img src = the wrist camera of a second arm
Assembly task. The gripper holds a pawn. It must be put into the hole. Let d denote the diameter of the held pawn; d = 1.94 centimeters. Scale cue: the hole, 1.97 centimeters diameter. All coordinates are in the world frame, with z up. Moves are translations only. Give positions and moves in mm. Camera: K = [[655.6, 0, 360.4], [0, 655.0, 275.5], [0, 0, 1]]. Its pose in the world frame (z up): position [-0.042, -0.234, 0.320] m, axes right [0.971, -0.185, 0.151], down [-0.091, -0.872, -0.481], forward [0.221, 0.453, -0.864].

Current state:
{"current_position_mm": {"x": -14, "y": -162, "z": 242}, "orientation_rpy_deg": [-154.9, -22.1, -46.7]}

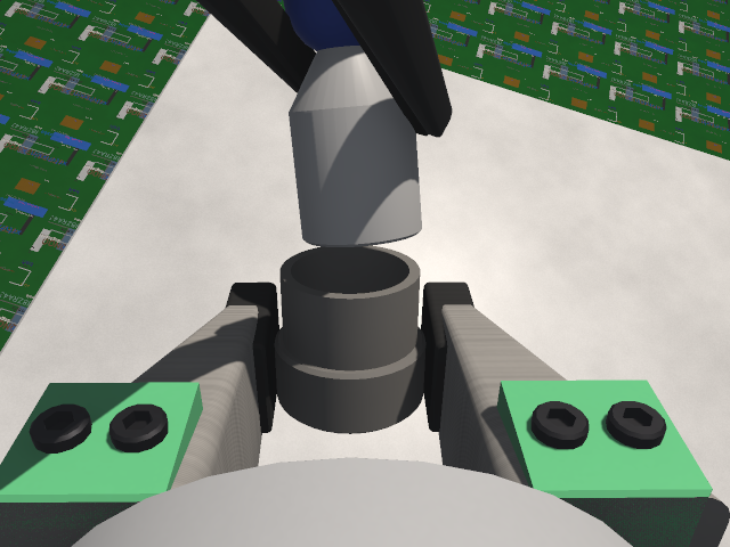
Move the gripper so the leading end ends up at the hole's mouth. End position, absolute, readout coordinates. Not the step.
{"x": -16, "y": -165, "z": 237}
